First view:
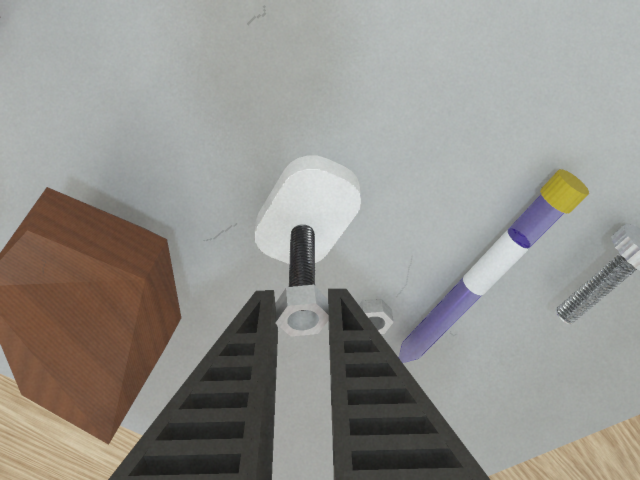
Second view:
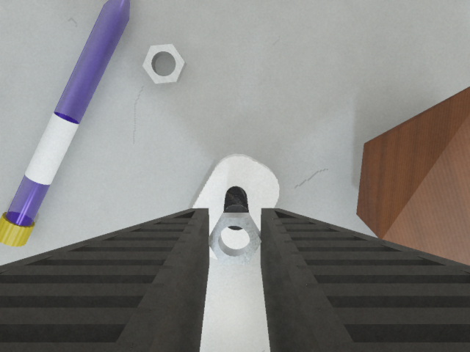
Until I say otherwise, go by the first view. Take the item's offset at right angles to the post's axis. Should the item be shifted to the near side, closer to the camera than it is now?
No
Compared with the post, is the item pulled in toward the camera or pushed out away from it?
Pulled in
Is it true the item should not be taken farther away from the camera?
No
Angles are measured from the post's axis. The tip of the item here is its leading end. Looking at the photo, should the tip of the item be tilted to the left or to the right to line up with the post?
To the right.
